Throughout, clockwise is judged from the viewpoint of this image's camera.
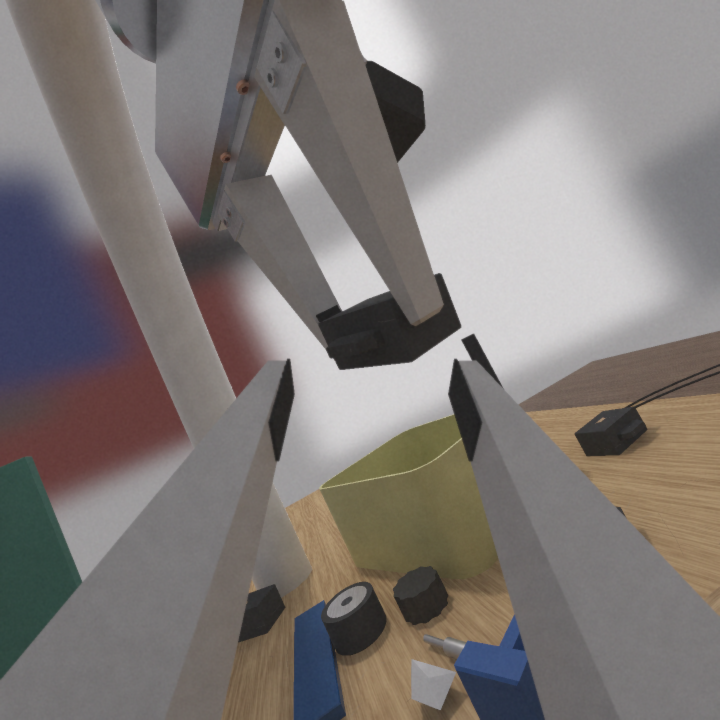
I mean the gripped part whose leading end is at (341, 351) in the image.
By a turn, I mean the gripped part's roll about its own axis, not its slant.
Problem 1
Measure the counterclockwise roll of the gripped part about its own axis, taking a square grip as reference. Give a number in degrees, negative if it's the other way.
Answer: -11
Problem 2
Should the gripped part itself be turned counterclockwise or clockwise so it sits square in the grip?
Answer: counterclockwise
